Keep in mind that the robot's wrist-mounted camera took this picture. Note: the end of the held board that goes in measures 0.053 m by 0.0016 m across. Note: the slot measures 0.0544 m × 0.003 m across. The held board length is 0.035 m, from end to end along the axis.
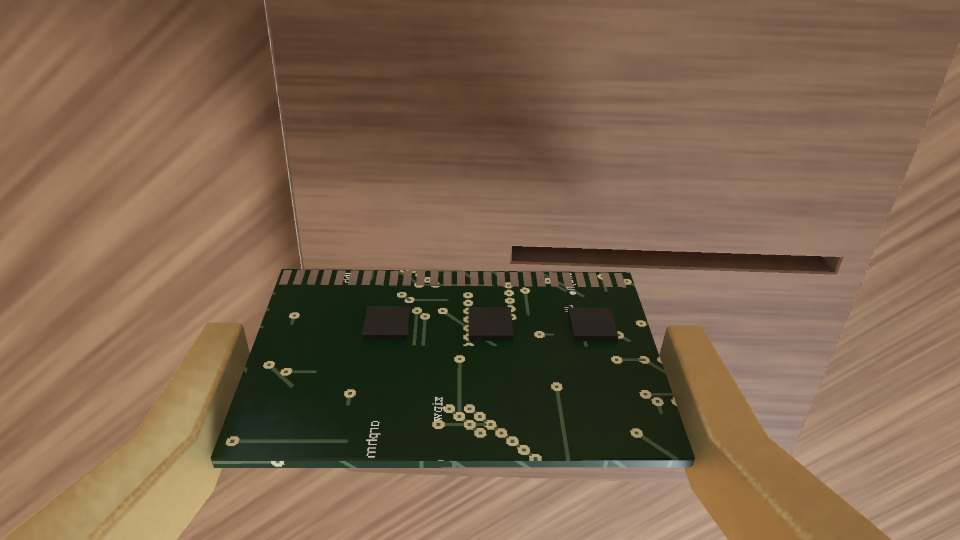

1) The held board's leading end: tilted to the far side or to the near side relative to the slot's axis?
near side

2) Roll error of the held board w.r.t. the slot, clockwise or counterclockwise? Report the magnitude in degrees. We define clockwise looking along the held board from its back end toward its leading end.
0 degrees

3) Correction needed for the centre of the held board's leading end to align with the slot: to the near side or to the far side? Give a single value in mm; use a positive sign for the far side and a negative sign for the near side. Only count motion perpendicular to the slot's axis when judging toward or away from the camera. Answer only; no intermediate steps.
11

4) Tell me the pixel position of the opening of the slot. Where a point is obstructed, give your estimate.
(675, 260)

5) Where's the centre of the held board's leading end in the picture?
(457, 274)

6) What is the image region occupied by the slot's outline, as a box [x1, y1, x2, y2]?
[511, 246, 841, 272]

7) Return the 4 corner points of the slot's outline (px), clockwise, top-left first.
(512, 246), (841, 257), (835, 272), (511, 262)

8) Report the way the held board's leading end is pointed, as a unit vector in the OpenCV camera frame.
[-0.02, -0.59, 0.81]

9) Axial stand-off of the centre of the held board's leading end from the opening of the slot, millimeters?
9 mm

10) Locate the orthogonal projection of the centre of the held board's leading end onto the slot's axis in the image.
(689, 291)

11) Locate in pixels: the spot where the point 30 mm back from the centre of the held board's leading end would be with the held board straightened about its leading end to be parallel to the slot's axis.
(444, 415)

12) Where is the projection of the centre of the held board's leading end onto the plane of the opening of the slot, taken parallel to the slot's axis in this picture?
(460, 243)

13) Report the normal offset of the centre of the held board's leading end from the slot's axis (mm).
36 mm
